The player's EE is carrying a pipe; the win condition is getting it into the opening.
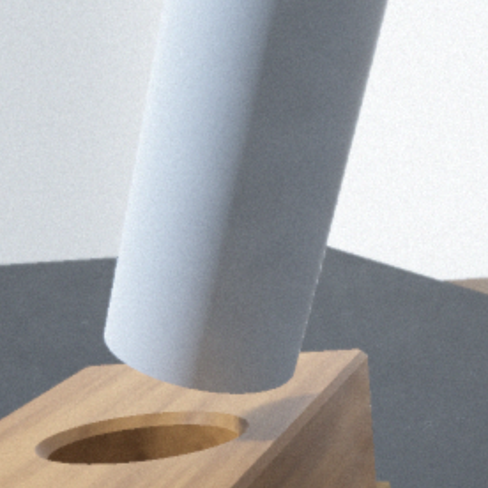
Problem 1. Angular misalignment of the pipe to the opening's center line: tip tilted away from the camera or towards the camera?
away

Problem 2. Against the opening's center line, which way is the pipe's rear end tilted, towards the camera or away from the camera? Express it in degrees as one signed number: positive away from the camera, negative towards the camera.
-15

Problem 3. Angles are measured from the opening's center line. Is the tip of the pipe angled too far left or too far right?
Too far left

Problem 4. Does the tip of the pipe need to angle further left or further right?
Further right

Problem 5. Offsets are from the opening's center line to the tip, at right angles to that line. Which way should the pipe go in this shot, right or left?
It should go left.

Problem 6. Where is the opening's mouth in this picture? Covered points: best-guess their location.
[141, 436]

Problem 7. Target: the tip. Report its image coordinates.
[199, 349]

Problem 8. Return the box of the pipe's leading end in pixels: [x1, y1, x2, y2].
[104, 309, 294, 394]

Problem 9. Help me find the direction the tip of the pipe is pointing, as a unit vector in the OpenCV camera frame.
[-0.15, 0.82, 0.55]

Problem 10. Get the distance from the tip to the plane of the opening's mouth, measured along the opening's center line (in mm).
12

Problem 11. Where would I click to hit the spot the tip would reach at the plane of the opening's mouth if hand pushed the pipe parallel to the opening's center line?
[207, 428]
